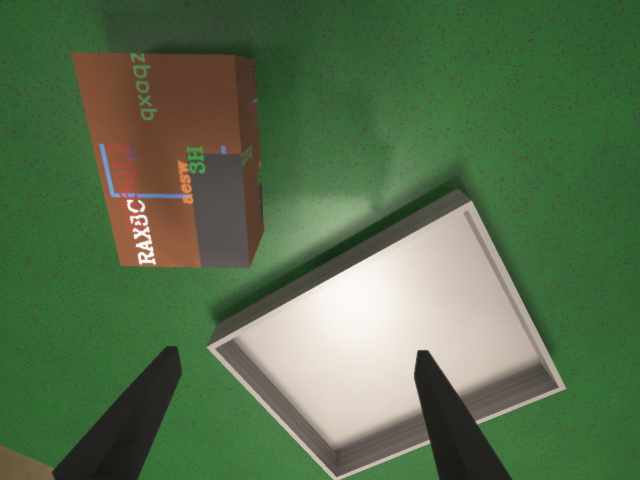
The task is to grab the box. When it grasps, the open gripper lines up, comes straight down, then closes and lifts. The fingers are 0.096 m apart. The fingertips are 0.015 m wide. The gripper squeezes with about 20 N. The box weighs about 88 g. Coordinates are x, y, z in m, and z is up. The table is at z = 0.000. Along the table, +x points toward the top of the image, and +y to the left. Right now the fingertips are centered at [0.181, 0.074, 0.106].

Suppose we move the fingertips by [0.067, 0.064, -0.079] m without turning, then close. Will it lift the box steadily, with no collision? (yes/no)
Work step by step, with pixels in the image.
Open fingertips: [94, 156] and [274, 158]
Their height above the table: 0.027 m
Way in: clear.
The fingers overlap it by 0.023 m from their tips.
Width at the pads: 0.068 m
Once gripped, the pads press on it head-on.
Weight: about 88 g
Center of mass: [188, 161], 0.003 m horizontally from the middle of where it's gripped
The pads can hold that.
Answer: yes

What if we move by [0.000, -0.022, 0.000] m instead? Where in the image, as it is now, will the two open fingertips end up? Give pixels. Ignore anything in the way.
[233, 359] and [470, 363]

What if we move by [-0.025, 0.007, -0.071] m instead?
[217, 309] and [374, 312]
